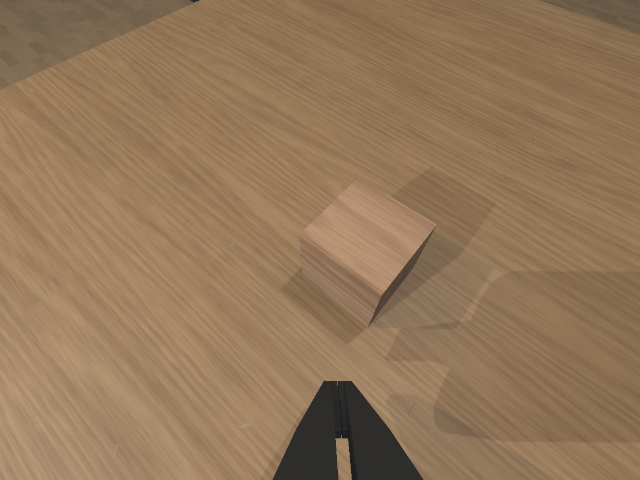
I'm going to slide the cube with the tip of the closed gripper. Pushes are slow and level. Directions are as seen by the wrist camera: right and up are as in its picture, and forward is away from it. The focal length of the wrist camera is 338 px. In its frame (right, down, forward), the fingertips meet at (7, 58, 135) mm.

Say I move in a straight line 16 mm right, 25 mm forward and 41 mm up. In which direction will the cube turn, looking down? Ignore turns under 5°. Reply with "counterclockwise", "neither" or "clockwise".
counterclockwise

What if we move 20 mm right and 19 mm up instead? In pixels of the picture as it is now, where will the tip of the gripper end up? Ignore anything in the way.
(387, 337)

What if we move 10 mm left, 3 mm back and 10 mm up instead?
(311, 362)
